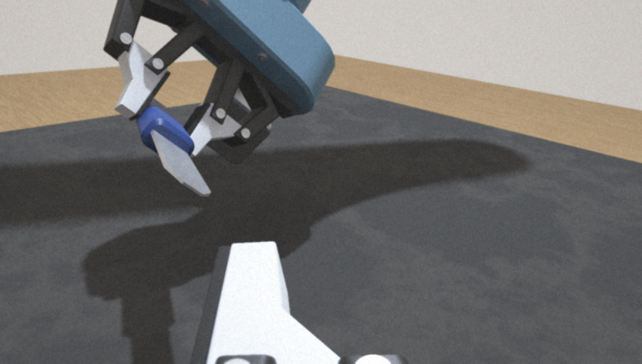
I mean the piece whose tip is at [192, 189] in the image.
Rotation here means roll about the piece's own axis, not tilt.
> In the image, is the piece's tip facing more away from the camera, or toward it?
toward
